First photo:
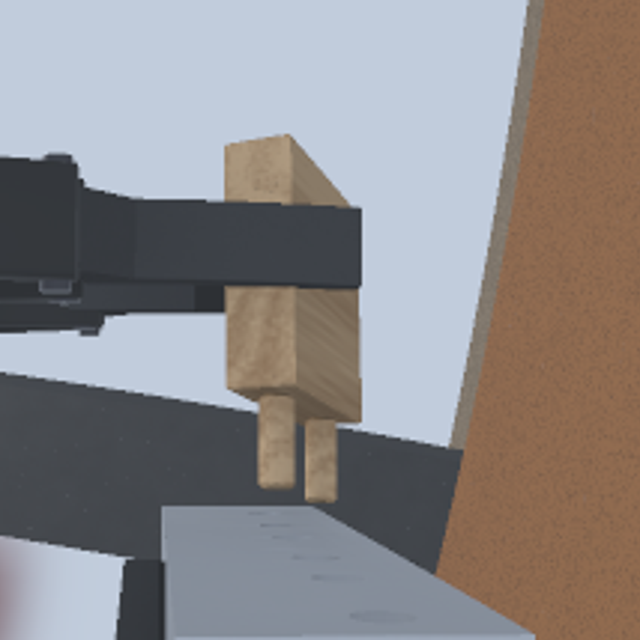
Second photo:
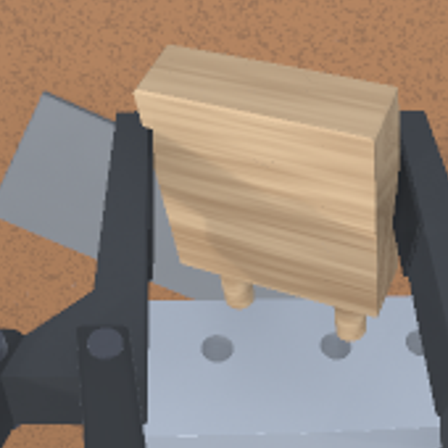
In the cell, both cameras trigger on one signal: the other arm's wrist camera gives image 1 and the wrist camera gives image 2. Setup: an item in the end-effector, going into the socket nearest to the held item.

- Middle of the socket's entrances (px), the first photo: (270, 518)
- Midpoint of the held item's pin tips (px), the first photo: (300, 495)
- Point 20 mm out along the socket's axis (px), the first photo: (271, 406)
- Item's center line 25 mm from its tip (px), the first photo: (299, 356)
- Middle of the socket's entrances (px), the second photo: (277, 347)
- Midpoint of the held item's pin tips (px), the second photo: (294, 314)
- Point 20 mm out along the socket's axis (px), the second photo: (286, 287)
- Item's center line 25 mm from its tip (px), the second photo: (283, 234)
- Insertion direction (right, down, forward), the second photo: [-0.01, 0.70, 0.72]
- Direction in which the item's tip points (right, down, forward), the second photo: [0.17, 0.69, 0.70]
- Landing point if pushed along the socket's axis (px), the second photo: (292, 327)
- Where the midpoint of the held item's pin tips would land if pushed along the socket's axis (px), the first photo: (299, 520)
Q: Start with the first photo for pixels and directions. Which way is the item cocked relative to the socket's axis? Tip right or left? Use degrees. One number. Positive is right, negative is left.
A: +1
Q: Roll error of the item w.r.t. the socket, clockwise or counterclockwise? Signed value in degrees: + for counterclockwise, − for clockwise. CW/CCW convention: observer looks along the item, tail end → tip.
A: -27
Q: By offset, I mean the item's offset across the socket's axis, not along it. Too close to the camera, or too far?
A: Too close.
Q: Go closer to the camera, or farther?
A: Farther.
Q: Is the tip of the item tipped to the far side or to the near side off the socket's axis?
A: Near side
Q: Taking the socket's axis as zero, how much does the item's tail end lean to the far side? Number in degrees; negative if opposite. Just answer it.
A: +10
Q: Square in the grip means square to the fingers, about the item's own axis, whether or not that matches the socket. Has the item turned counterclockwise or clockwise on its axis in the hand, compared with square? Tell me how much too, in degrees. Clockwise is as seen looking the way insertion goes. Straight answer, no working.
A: 27° clockwise
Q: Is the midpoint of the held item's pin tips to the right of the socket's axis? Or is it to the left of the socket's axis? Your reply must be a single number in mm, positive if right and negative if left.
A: +5
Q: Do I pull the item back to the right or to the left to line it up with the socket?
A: left
